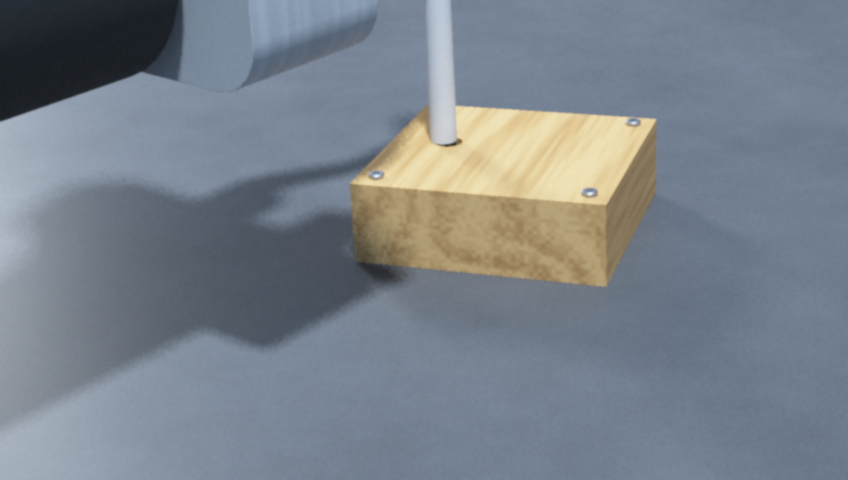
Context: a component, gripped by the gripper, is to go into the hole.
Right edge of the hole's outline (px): (462, 141)
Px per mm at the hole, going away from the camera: 1.3
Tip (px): (443, 139)

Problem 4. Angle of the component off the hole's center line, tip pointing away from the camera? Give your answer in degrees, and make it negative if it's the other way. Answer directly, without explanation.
0
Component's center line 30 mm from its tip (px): (438, 35)

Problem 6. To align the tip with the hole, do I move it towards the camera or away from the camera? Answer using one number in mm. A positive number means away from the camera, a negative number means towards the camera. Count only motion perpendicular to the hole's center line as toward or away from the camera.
-1.1
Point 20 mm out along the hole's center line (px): (445, 73)
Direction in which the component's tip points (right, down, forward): [0.05, 0.91, 0.41]

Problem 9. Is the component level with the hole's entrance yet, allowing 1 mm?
Yes

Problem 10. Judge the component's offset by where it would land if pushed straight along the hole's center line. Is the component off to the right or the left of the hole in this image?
The left

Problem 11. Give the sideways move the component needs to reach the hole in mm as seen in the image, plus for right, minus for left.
+1.3 mm
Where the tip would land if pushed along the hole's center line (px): (443, 140)
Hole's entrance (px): (448, 141)
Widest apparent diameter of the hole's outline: 28 px
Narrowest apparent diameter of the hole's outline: 10 px
